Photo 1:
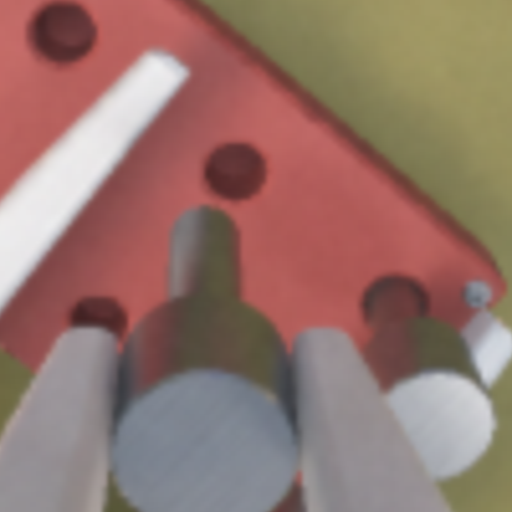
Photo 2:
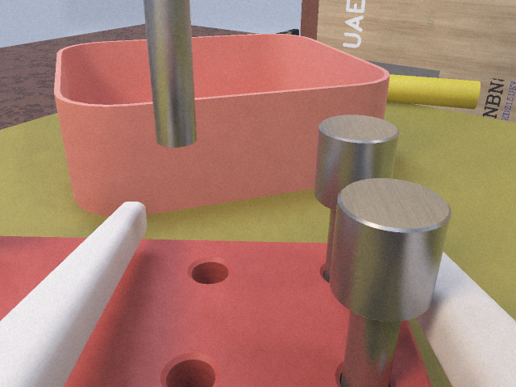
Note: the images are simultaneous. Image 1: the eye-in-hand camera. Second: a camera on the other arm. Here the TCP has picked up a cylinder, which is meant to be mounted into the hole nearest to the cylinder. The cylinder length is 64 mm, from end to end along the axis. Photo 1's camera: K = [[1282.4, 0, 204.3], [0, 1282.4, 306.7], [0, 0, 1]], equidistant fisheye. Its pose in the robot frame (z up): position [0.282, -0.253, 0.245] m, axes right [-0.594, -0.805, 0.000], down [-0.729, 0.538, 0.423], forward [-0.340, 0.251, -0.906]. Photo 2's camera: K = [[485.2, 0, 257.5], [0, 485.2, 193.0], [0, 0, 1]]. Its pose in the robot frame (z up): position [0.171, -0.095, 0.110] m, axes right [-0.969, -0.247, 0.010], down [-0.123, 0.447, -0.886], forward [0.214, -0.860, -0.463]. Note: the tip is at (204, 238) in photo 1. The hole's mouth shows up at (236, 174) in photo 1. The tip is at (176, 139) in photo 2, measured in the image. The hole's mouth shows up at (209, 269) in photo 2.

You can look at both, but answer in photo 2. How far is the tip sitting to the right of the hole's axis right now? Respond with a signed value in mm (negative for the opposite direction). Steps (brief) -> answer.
Tip at (176, 139), hole at (209, 269)
Gap along the axis ≈ 43.4 mm
Pushed straight in, it lands at (186, 270)
Its miss has a component of 23.9 px to the left
Scale that way ≈ 3.23 px/mm
Offset = 23.9 / 3.23 = 7.4 mm
Answer: -7.4
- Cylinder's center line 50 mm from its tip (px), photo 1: (204, 396)
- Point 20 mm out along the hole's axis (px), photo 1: (239, 212)
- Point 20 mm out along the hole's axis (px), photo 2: (207, 214)
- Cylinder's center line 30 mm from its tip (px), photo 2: (168, 23)
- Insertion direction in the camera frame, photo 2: [-0.01, 0.89, 0.46]
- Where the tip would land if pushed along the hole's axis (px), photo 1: (204, 151)
